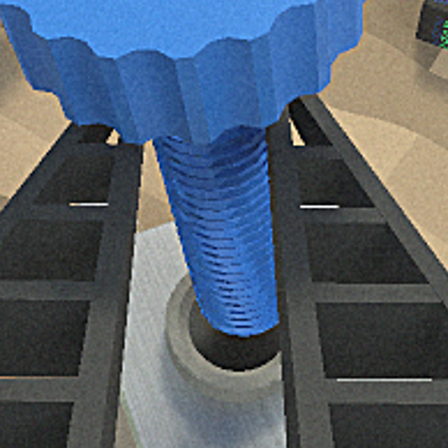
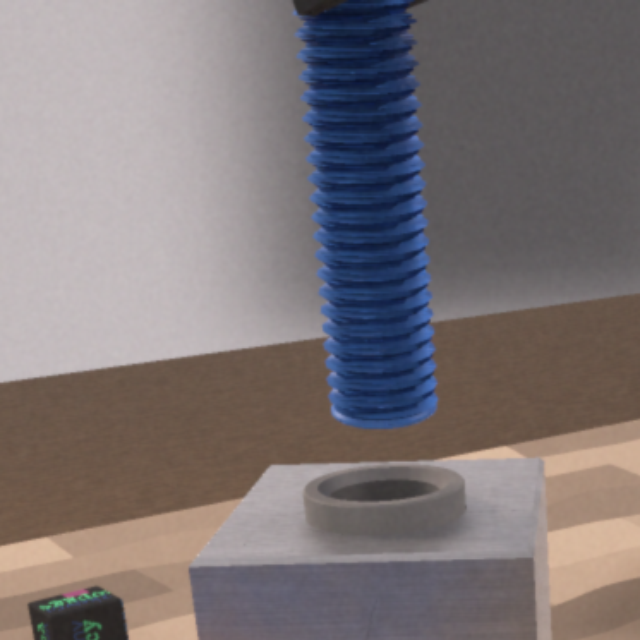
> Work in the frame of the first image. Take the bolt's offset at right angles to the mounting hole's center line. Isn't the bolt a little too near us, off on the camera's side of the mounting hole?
Yes

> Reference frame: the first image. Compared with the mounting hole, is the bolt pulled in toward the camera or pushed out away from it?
Pulled in

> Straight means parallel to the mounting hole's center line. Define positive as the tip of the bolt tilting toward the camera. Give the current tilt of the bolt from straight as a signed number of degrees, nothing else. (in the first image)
-4.9

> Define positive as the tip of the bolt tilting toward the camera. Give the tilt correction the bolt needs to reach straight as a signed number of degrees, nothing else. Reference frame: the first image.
4.9

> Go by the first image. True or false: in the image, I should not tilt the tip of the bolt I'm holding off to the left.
False

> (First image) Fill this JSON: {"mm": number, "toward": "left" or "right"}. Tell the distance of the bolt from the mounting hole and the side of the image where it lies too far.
{"mm": 1, "toward": "right"}

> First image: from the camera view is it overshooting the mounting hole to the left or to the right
to the right

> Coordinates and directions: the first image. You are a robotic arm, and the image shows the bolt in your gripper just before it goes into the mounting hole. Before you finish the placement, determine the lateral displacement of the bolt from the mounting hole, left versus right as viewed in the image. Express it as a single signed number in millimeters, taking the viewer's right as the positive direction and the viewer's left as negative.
+1 mm
